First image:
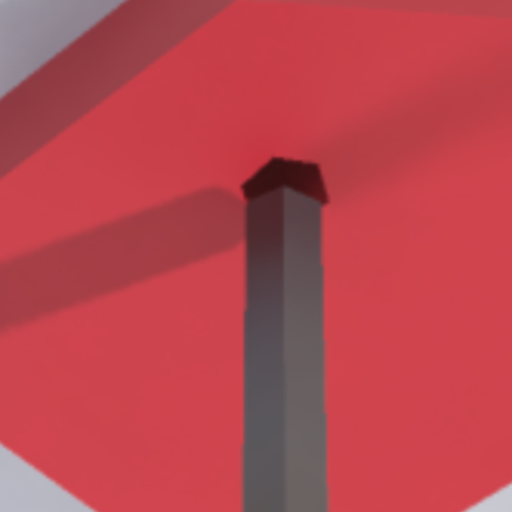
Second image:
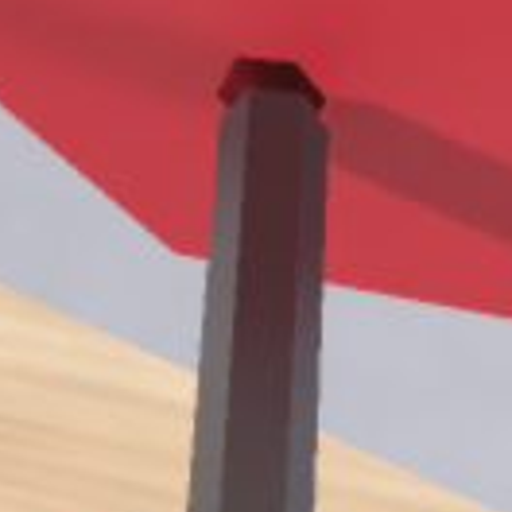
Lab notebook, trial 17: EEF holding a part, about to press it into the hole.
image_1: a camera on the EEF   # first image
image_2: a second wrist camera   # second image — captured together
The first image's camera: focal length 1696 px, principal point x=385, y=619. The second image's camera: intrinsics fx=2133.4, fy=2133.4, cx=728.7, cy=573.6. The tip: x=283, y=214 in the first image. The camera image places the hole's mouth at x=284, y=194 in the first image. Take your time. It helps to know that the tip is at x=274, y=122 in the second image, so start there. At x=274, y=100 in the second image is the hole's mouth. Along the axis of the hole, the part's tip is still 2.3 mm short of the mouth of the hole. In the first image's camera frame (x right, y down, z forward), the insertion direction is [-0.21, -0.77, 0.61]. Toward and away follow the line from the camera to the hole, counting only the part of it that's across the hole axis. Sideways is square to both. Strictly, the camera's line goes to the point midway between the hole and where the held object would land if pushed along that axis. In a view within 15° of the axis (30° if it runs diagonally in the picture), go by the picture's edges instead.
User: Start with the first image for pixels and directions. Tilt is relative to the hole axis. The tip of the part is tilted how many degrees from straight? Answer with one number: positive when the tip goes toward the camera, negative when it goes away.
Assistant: +5°
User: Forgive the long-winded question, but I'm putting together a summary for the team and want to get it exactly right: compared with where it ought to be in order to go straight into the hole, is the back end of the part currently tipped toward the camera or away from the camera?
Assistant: Away
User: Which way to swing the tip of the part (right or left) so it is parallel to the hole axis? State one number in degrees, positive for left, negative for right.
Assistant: 11
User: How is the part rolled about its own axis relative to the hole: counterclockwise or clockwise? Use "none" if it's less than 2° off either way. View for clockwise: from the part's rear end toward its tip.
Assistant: clockwise
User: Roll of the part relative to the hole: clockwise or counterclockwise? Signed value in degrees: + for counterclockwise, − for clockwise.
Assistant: -13
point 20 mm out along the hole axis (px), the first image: x=326, y=345
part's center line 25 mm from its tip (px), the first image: x=284, y=441
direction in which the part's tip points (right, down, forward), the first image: [-0.03, -0.85, 0.52]
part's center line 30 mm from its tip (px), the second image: x=254, y=451
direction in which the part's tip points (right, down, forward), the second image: [-0.08, -0.81, 0.59]
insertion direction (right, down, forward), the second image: [0.13, -0.79, 0.60]
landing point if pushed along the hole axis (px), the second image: x=282, y=101
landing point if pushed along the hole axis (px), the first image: x=279, y=198
